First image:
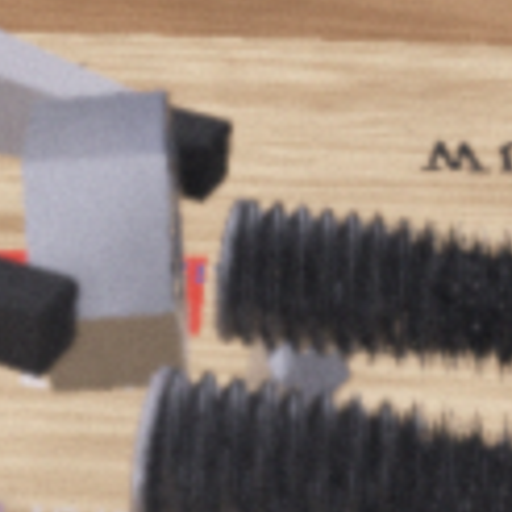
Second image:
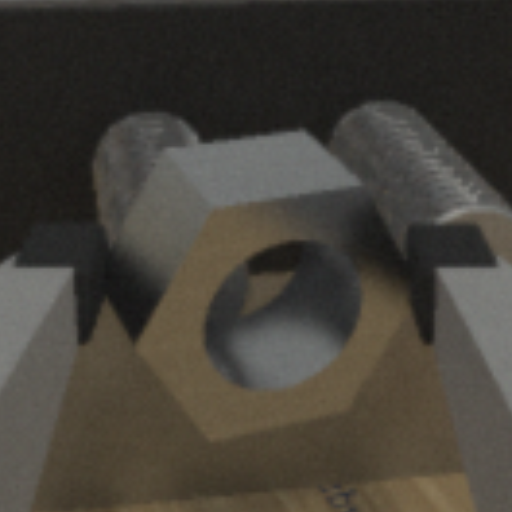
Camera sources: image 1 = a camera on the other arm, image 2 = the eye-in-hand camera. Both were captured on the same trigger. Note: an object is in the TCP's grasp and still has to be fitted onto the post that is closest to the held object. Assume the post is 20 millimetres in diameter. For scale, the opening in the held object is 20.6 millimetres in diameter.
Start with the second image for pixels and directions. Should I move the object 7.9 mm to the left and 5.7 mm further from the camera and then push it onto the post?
Not yet. Swing the object's back end 11° to the left and 9° nearer to the camera, pivoting on its leading end. Then make that move, and guide it straight on.
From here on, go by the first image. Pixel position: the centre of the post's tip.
(229, 270)
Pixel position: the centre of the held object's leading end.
(178, 236)
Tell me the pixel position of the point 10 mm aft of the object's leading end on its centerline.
(98, 242)
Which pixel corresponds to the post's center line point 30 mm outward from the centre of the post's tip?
(7, 242)
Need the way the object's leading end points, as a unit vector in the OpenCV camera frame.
[0.99, -0.07, -0.09]
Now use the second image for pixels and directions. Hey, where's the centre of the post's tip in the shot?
(181, 290)
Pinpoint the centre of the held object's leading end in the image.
(232, 252)
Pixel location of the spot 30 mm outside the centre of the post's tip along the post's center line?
(210, 403)
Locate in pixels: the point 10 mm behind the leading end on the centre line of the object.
(261, 289)
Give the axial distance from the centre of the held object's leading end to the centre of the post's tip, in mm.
5.3
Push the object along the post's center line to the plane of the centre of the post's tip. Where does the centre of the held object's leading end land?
(226, 236)
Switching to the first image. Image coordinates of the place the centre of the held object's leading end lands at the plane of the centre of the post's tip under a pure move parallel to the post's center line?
(219, 241)
